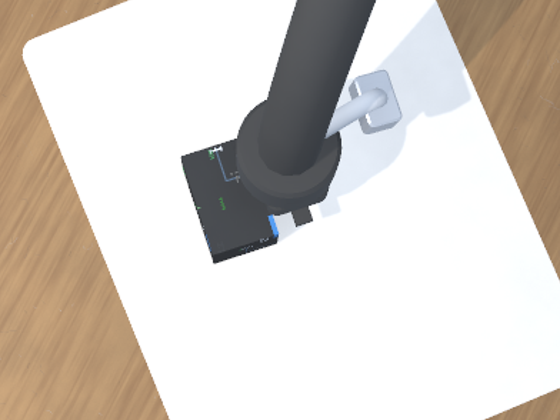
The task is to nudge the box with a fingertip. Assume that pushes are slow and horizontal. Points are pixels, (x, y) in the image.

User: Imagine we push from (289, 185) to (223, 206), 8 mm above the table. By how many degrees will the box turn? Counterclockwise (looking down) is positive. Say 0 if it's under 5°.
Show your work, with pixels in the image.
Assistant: In the image, it goes mostly left.
The center of mass is at (229, 200). Projected to the push's height, it's at (229, 205).
The push's line passes through the center of mass.
Pushing left, through the center of mass, slides it with almost no turn.
Answer: 0
